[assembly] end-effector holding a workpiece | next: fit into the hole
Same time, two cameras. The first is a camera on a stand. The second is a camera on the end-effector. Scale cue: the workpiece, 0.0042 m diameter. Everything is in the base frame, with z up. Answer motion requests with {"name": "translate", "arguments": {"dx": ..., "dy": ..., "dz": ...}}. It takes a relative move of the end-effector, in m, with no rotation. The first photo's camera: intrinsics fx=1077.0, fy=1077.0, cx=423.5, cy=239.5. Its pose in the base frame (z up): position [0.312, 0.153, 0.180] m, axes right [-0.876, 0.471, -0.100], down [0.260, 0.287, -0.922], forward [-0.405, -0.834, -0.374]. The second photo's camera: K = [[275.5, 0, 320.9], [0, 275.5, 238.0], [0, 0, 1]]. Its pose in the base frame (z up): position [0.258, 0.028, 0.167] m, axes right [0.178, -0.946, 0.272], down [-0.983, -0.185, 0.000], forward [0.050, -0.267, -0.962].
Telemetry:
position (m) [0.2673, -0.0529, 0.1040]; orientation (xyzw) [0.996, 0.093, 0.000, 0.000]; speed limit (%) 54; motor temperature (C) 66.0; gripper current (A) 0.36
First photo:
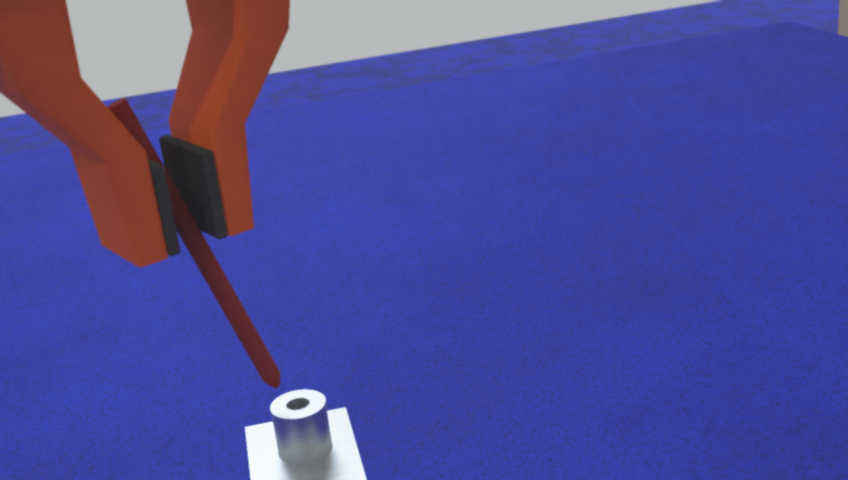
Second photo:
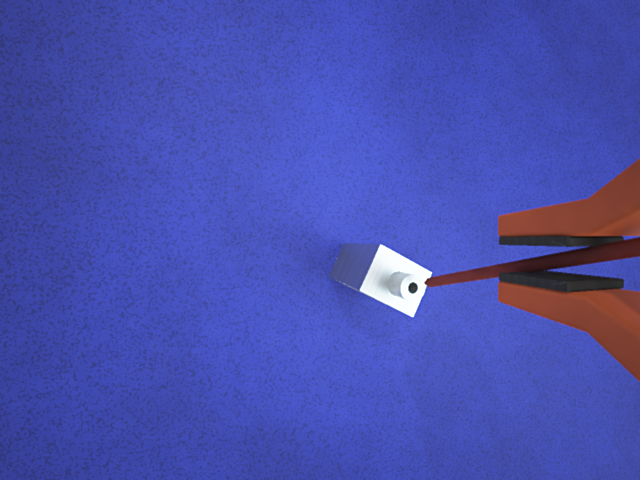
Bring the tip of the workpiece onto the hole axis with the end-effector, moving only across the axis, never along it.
{"name": "translate", "arguments": {"dx": -0.0033, "dy": 0.0024, "dz": 0.0000}}
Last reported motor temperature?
66.0 C
